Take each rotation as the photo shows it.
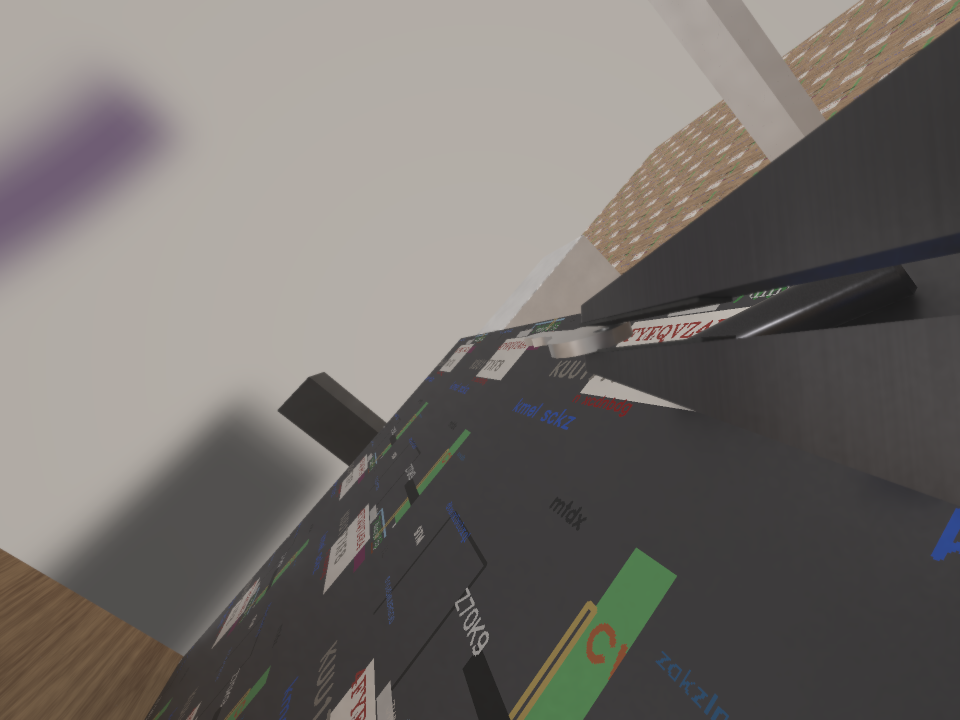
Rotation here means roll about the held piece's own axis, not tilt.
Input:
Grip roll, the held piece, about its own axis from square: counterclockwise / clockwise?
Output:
Counterclockwise
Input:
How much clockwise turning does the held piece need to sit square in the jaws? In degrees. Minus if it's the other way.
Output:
16
